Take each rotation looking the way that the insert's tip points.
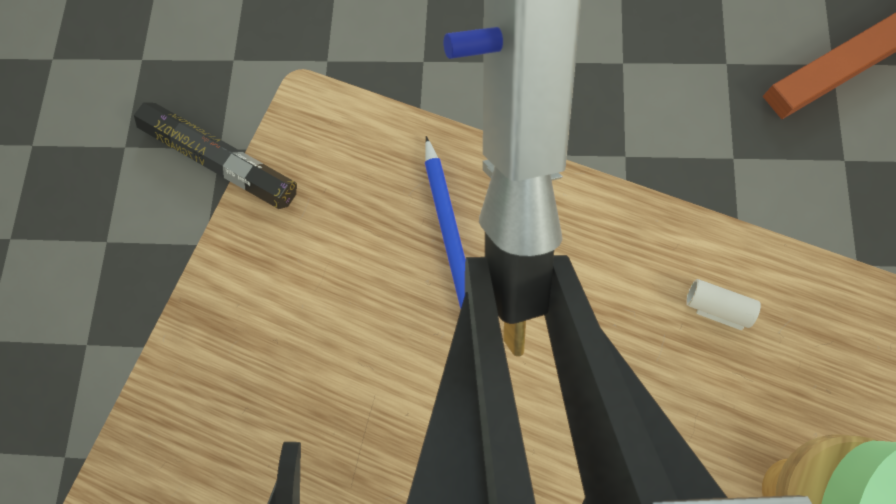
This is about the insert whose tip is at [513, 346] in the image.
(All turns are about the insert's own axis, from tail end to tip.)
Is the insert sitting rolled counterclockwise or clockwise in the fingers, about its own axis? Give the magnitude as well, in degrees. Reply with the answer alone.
18° counterclockwise
